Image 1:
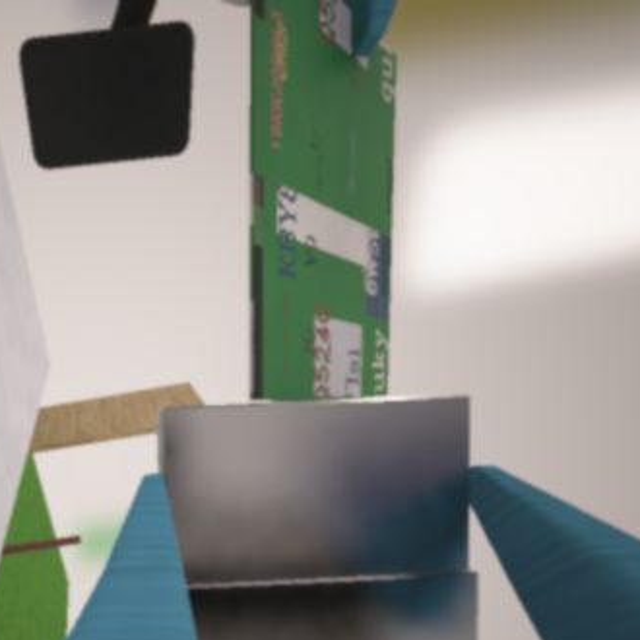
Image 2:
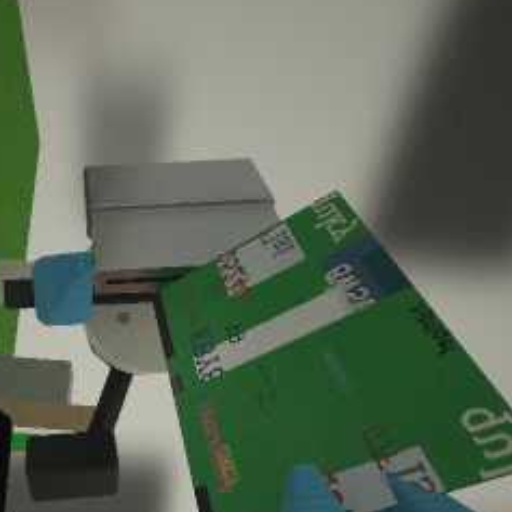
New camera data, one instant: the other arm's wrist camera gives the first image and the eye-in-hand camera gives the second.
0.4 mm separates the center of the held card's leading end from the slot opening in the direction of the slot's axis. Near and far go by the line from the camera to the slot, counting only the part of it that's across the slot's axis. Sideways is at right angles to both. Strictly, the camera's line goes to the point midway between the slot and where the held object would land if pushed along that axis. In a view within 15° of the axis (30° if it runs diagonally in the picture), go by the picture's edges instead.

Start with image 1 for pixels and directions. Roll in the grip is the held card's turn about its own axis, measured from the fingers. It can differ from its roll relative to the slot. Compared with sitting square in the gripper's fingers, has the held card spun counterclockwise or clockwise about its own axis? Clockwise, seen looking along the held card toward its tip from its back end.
Counterclockwise
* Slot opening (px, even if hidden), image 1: (306, 402)
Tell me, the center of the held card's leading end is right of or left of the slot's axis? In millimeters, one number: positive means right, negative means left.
4.2
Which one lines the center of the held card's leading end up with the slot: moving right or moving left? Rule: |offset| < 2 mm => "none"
Left
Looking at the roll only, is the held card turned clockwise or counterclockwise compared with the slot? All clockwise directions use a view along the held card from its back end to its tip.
Counterclockwise
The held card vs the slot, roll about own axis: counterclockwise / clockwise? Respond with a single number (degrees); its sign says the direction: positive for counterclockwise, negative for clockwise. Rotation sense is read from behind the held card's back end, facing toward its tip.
30.6
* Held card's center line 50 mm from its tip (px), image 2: (292, 371)
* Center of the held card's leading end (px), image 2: (236, 247)
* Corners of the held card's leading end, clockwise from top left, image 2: (155, 292), (330, 192), (331, 195), (156, 294)
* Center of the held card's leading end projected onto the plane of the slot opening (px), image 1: (328, 404)
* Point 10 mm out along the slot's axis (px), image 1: (305, 353)
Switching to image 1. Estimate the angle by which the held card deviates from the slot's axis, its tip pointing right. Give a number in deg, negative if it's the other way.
-1.4
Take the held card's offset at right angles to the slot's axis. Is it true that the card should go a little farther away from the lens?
No
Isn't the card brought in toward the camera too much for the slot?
No
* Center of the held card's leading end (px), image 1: (328, 403)
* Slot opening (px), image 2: (197, 277)
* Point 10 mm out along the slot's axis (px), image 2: (203, 297)
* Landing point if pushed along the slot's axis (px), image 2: (236, 246)
